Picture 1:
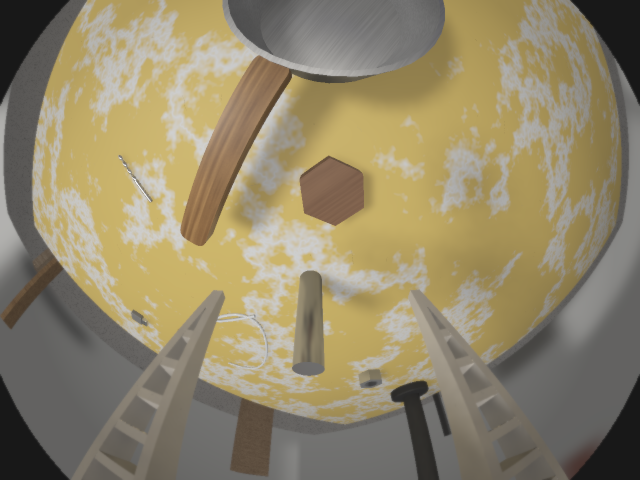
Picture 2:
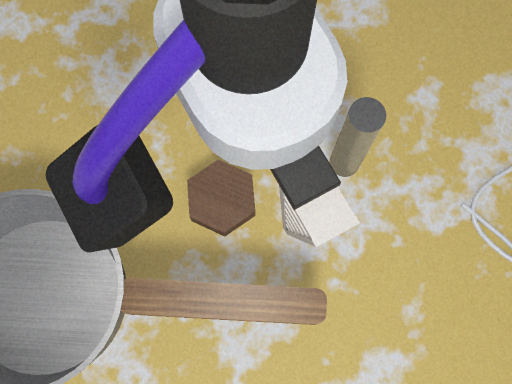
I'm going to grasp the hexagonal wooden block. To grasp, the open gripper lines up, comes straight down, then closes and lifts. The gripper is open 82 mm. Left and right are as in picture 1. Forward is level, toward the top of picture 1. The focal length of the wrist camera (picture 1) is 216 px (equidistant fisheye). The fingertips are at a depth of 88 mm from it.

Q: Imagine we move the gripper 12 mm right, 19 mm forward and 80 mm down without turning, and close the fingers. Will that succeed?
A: No

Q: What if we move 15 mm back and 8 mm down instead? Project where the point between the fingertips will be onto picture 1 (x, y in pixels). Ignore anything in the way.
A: [316, 307]

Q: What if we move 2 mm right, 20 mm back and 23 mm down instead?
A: [320, 295]

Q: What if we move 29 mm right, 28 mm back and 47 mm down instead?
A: [360, 276]

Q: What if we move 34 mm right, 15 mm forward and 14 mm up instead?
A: [416, 290]

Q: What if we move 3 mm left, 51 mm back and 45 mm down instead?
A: [313, 303]

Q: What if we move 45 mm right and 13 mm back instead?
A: [410, 311]

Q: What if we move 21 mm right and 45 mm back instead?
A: [354, 351]
